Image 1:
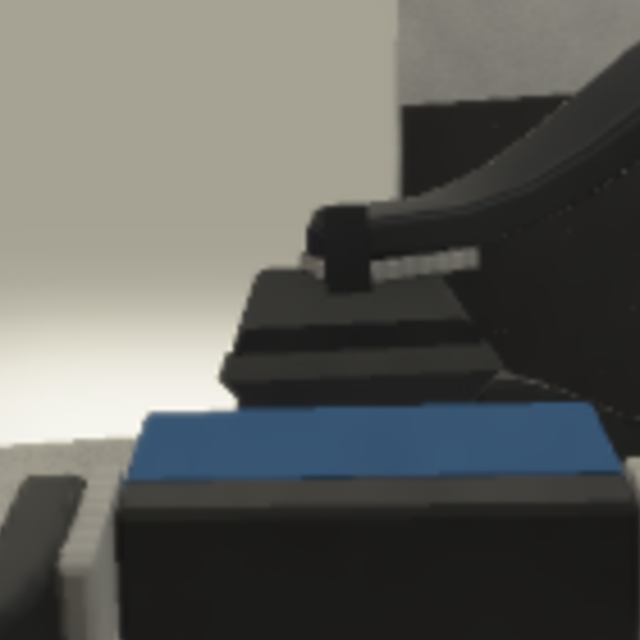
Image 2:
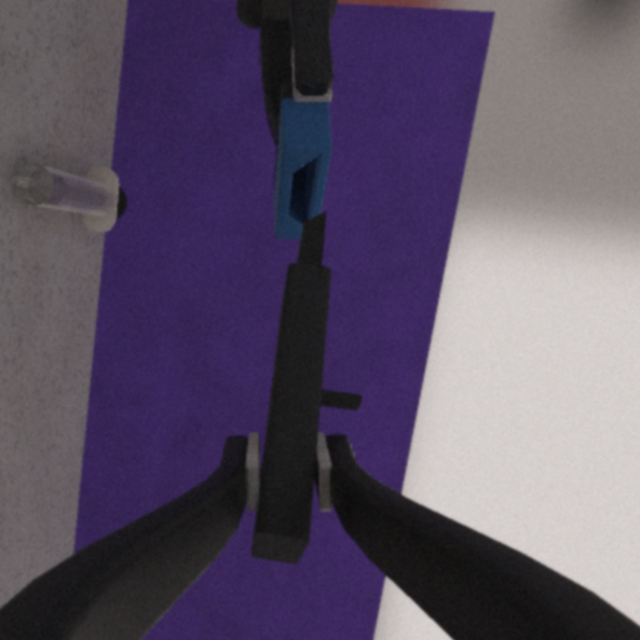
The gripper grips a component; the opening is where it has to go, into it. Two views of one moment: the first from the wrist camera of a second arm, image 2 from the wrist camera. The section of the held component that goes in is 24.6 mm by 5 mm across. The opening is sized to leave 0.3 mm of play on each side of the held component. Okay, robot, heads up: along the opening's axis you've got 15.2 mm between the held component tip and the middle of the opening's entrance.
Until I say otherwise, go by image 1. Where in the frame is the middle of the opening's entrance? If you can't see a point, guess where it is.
x=367, y=477
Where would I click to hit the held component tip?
x=361, y=403
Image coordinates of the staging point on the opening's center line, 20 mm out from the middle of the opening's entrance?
x=361, y=405
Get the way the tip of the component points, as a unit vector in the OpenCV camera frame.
[-0.12, 0.10, -0.99]
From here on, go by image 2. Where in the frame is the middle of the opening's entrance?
x=301, y=196
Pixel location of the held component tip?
x=309, y=241
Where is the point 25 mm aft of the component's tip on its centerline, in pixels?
x=301, y=323
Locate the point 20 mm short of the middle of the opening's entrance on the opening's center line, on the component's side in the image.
x=304, y=256
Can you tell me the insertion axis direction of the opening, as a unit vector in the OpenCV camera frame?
[0.04, -0.88, 0.47]
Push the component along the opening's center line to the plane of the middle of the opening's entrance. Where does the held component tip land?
x=307, y=197
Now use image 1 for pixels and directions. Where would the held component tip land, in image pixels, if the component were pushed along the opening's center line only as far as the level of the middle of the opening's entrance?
x=364, y=458
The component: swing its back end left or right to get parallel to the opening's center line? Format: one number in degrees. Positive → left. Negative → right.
-1
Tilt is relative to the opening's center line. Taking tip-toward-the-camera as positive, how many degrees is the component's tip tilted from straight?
7 degrees
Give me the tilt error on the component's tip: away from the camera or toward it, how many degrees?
Toward the camera, 7°
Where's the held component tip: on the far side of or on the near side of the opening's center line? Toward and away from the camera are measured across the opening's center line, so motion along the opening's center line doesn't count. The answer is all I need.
Near side
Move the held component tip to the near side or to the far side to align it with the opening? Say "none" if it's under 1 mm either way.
Far side
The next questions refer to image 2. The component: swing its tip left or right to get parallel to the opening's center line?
Left
